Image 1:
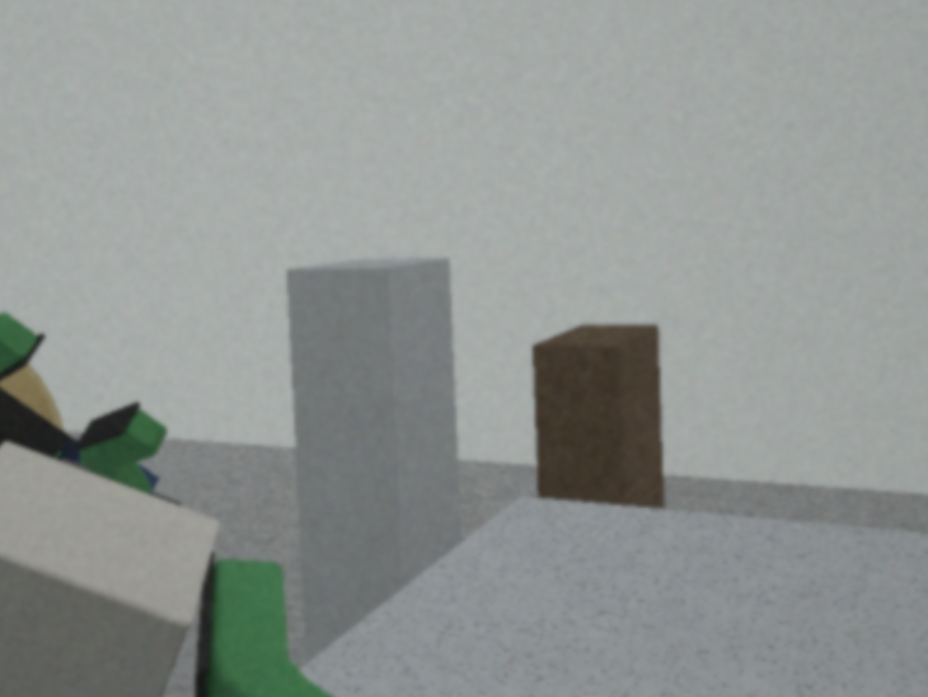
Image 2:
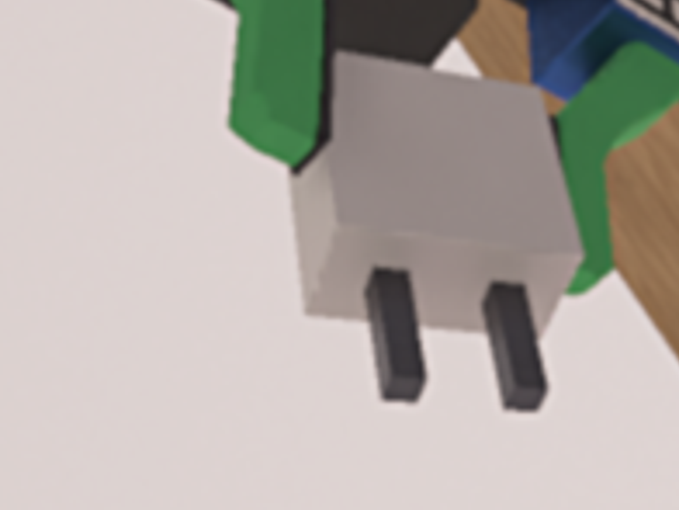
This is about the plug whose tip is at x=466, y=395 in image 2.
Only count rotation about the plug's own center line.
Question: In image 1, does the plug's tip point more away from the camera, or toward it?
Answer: away

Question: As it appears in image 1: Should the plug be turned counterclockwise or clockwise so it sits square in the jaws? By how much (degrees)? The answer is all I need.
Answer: 17.7° counterclockwise
